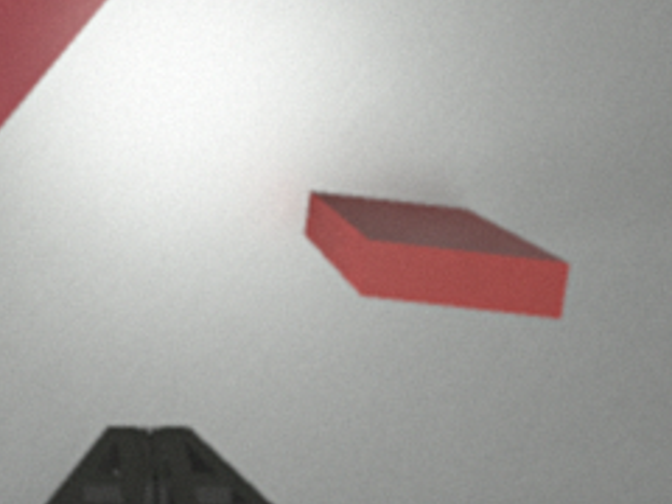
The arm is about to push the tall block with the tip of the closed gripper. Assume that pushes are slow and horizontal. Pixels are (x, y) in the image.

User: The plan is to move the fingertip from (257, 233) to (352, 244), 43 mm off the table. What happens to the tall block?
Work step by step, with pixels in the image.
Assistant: In the image, it goes mostly right.
The center of mass is at (420, 247). Projected to the push's height, it's at (430, 254).
The push's line passes through the center of mass.
Pushing right, through the center of mass, slides it with almost no turn.
Answer: It slides along with almost no turn.
